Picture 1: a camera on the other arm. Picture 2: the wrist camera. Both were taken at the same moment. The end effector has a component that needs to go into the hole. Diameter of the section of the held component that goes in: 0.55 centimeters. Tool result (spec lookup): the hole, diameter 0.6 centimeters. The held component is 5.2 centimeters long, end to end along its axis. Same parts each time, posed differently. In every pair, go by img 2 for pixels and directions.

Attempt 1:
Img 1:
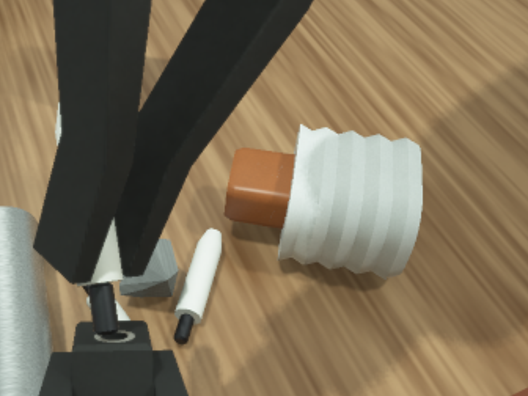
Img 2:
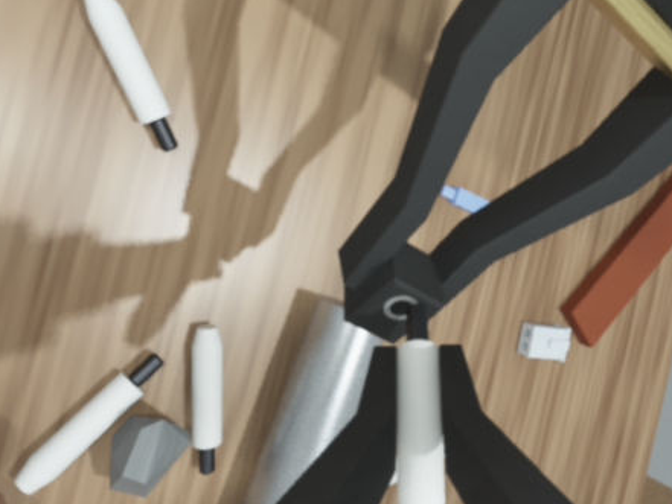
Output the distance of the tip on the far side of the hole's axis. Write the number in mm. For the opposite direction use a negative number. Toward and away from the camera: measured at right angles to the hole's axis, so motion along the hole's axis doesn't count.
-1.7
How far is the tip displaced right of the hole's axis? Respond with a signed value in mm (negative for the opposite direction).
3.9
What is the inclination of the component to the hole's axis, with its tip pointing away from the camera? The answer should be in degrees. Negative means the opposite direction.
-14.8
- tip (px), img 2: (416, 306)
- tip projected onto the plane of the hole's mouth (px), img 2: (416, 301)

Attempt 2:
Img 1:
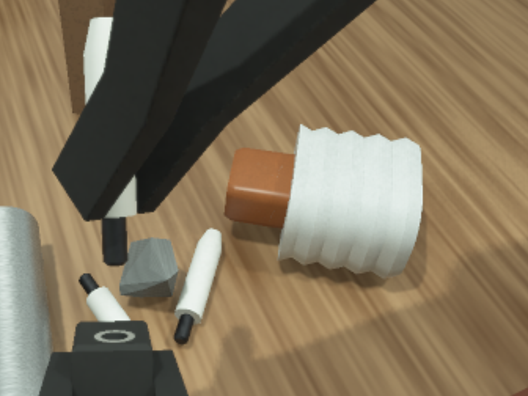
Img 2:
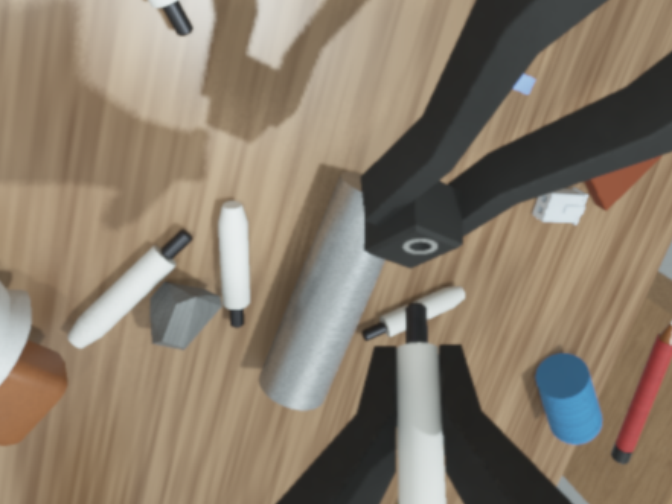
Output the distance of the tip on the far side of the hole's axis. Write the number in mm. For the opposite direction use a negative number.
0.7
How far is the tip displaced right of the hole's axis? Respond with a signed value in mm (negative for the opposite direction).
-1.4
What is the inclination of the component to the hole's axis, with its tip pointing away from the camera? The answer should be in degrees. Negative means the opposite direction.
-0.5
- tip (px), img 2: (415, 305)
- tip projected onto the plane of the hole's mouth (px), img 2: (415, 247)

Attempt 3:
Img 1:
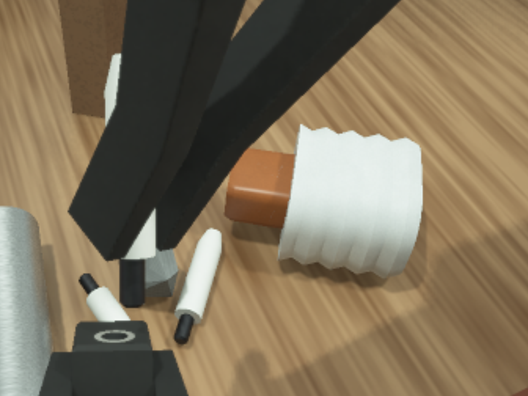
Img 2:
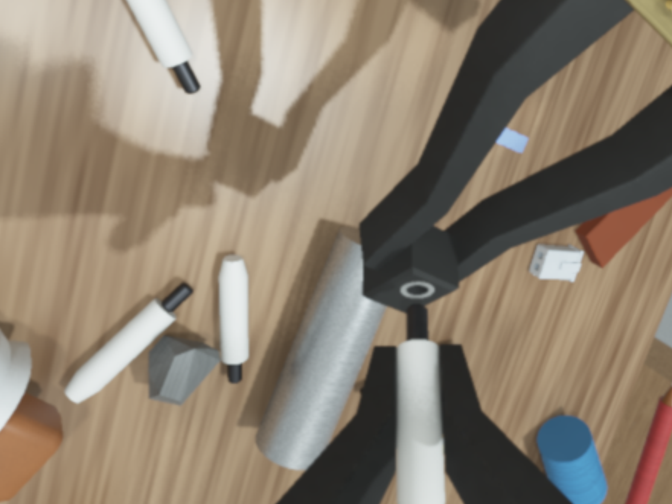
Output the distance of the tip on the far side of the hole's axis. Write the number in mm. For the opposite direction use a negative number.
-5.5
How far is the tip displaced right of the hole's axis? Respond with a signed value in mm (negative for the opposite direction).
-0.2
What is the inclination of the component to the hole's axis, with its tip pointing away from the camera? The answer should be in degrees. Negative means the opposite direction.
0.0
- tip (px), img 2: (416, 307)
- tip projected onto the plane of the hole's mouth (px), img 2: (416, 280)
